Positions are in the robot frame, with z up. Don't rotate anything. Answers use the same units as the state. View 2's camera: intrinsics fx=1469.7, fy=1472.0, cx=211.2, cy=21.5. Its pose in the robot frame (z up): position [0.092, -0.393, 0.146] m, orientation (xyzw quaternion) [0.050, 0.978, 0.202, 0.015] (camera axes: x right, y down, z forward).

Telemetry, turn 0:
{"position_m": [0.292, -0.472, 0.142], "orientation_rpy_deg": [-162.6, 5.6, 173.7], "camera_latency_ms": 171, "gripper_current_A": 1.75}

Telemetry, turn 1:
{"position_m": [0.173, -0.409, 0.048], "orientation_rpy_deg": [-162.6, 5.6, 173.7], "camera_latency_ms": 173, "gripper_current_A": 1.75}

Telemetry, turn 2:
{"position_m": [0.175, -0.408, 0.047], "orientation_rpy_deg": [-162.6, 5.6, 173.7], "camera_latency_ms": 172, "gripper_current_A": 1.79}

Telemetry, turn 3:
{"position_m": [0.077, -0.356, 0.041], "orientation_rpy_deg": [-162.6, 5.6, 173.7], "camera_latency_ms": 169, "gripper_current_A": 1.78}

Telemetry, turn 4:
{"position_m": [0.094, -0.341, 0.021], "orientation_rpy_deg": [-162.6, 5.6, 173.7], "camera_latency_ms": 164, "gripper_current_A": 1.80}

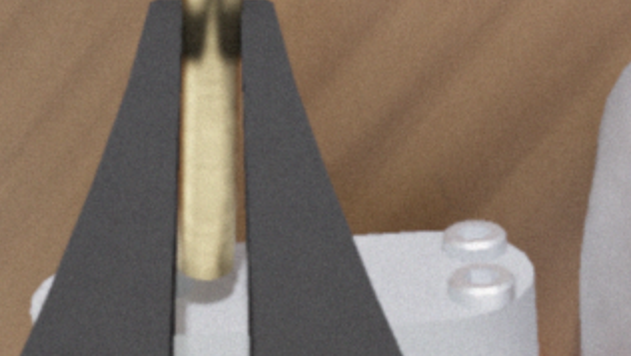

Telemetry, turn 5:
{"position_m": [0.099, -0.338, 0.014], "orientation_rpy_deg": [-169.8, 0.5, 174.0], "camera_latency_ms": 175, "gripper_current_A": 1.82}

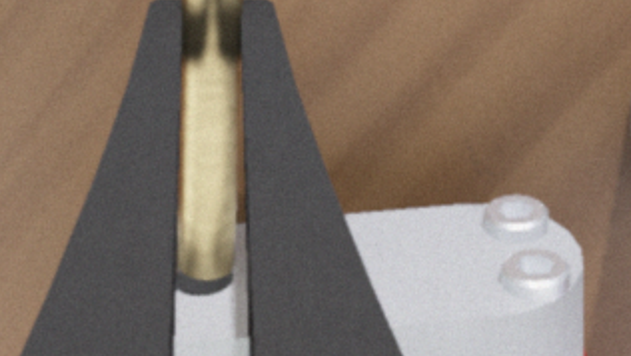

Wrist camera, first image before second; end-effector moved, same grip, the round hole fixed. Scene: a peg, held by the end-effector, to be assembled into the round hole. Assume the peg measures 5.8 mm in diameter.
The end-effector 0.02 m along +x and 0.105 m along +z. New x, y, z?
[0.119, -0.338, 0.119]
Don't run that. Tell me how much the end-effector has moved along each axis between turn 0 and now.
[-0.193, 0.134, -0.128]
